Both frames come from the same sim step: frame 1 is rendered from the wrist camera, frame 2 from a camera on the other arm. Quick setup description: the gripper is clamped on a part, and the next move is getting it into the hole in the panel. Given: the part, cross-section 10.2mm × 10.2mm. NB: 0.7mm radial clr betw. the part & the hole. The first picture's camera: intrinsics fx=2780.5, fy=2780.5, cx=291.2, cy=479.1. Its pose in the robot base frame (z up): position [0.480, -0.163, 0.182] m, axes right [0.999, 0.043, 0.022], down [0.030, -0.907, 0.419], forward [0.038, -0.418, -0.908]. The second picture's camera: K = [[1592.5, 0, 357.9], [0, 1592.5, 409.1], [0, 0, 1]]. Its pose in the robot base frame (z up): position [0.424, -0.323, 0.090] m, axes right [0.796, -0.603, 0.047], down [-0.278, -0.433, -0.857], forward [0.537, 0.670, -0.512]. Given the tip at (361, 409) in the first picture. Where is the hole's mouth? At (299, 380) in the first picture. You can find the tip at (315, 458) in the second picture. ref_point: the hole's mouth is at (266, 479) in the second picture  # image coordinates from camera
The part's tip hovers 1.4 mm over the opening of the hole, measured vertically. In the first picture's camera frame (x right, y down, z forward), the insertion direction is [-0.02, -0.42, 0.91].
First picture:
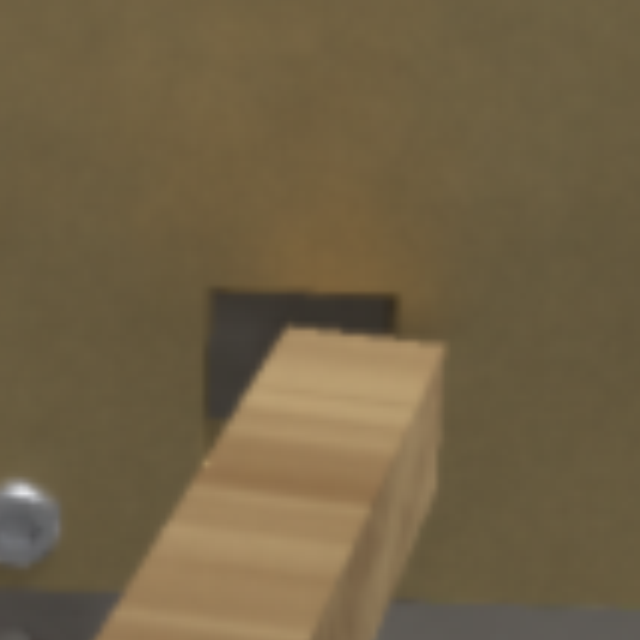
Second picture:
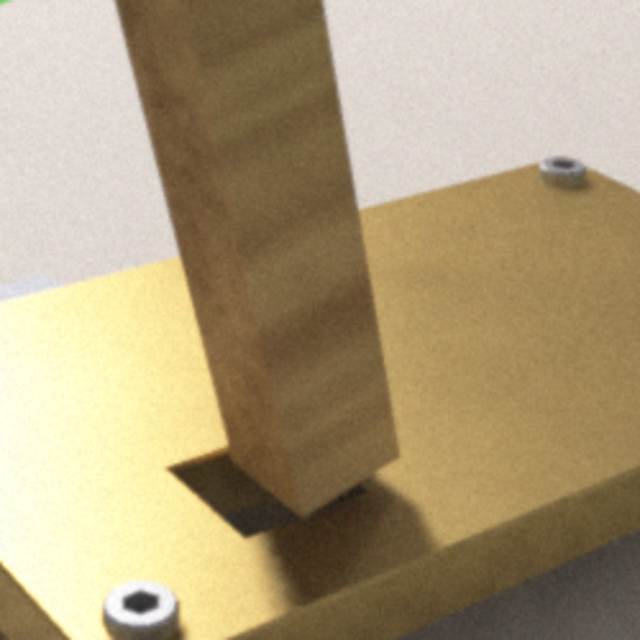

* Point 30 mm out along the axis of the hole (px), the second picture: (272, 139)
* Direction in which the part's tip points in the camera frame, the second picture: [0.14, 0.77, 0.62]
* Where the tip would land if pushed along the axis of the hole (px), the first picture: (360, 401)

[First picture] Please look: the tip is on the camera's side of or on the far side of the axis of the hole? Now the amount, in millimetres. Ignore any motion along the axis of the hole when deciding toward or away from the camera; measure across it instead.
Far side, 1.8 mm

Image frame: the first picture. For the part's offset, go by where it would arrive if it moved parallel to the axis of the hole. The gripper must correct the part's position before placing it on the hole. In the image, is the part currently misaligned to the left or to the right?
To the right

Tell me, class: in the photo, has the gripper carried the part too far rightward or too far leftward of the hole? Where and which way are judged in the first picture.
It has carried it too far rightward.
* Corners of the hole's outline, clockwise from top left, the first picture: (212, 293), (394, 299), (383, 465), (206, 459)
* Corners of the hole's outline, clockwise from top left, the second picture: (169, 468), (283, 429), (363, 491), (246, 536)

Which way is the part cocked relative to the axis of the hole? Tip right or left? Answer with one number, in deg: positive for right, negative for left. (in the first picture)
13

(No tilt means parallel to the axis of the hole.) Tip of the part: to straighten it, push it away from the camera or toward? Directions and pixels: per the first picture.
Toward

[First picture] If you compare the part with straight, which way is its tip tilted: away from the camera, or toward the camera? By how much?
Away from the camera, 2 degrees
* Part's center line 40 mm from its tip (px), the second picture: (221, 16)
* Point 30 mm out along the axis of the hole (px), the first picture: (312, 592)
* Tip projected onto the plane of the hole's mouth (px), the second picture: (314, 472)
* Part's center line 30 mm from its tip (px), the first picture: (258, 615)
